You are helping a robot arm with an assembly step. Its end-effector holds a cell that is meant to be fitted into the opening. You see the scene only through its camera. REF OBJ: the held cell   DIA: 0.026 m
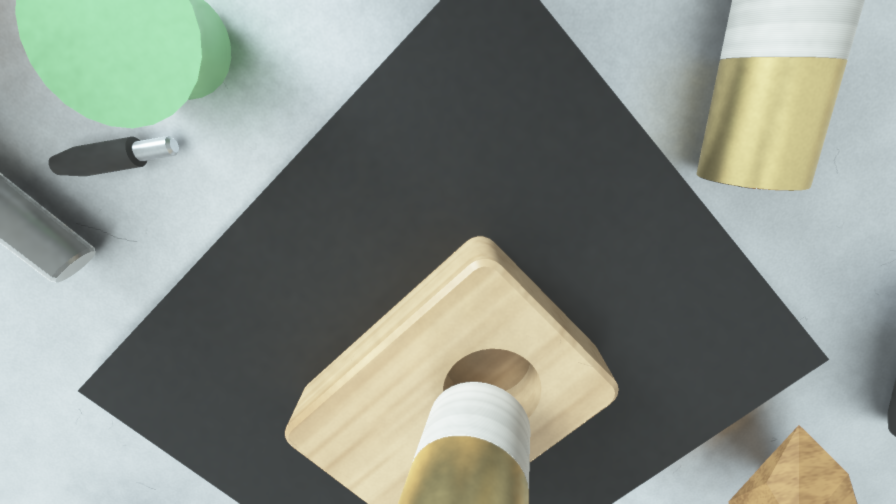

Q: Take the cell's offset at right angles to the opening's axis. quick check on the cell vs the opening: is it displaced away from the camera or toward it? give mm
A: away from the camera, 2.9 mm

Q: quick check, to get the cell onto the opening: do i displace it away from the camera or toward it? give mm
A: toward the camera, 2.9 mm

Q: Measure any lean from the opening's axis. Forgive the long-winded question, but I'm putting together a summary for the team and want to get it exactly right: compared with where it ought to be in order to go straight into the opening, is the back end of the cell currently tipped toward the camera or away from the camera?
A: Toward

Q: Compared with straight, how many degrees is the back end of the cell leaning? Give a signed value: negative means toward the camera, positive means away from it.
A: -3.2°

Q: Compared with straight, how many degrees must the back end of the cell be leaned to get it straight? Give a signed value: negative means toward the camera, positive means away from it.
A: +3.2°

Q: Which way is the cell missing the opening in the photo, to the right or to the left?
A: It's missing it to the left.

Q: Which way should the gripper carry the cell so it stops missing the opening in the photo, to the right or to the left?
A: It should carry it to the right.

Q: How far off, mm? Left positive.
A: 4.4 mm

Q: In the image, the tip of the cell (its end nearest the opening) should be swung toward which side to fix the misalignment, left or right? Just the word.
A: left
